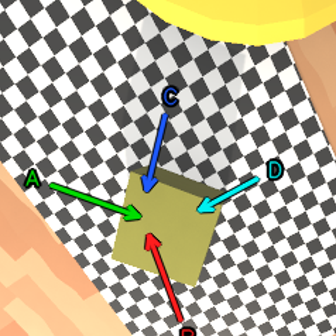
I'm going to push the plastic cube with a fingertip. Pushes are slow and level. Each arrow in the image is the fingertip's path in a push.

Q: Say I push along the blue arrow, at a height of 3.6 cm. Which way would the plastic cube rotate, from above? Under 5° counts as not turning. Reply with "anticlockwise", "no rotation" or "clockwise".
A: anticlockwise

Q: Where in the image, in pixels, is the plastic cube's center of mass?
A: (172, 223)

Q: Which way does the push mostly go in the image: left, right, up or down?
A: down

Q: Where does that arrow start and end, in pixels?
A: From (165, 115) to (146, 189)
